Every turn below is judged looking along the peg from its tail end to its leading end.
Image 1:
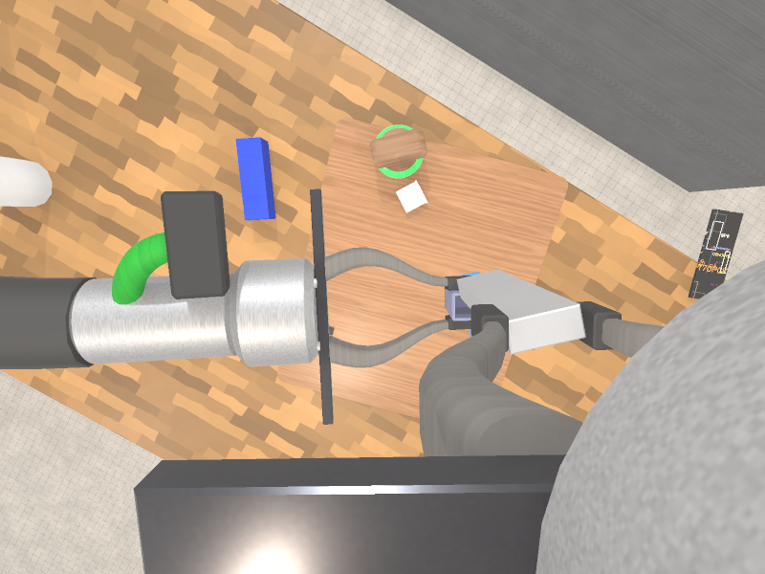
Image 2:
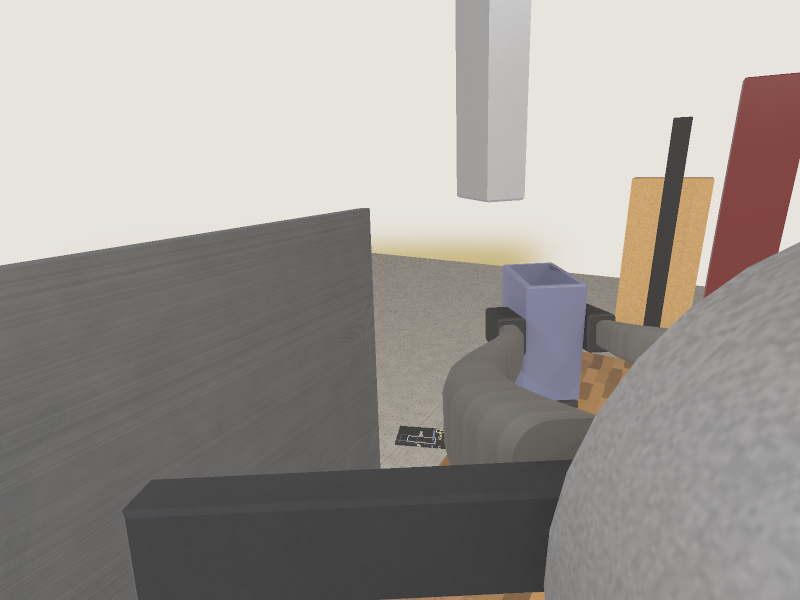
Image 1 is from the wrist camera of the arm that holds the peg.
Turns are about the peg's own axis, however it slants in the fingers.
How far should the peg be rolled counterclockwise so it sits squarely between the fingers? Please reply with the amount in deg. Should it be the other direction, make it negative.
-12
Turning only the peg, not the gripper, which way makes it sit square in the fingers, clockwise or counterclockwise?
clockwise
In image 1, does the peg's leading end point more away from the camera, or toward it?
away
